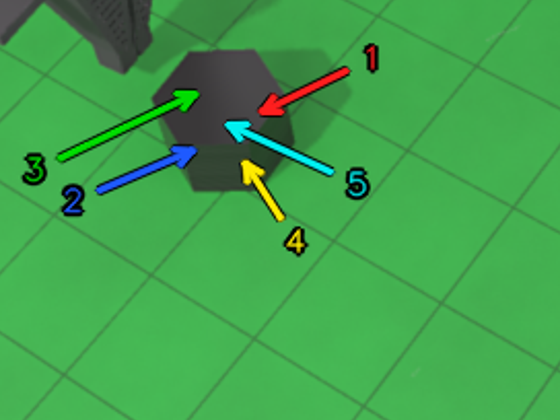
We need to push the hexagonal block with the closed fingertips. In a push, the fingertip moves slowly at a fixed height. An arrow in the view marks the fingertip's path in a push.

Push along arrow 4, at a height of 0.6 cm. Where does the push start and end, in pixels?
From [280, 218] to [245, 163]

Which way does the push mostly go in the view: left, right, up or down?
up

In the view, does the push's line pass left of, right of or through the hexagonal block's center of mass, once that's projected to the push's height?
Through it

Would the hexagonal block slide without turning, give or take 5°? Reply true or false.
true
